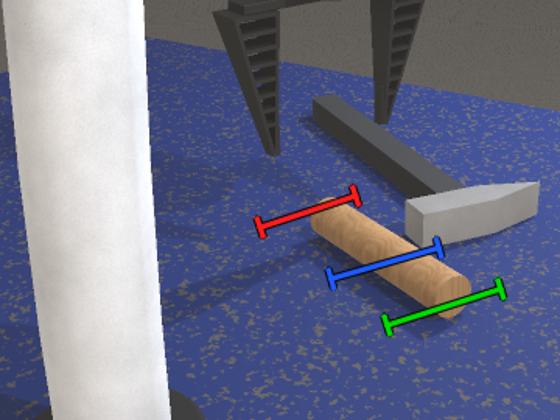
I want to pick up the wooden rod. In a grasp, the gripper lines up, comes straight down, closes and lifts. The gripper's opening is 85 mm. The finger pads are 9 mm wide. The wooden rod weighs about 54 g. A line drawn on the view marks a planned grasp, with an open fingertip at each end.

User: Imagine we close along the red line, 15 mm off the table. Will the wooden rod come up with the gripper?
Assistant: No
